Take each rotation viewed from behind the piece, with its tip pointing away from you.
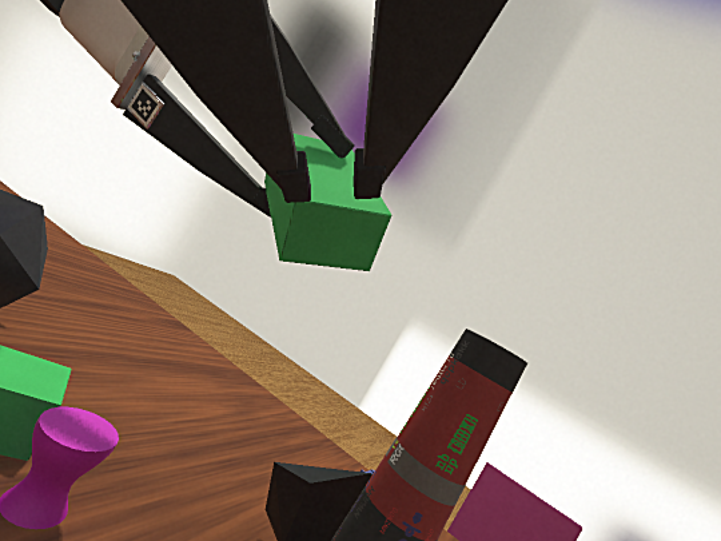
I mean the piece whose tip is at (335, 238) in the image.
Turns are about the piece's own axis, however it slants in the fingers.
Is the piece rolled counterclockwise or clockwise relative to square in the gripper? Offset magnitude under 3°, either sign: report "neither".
clockwise
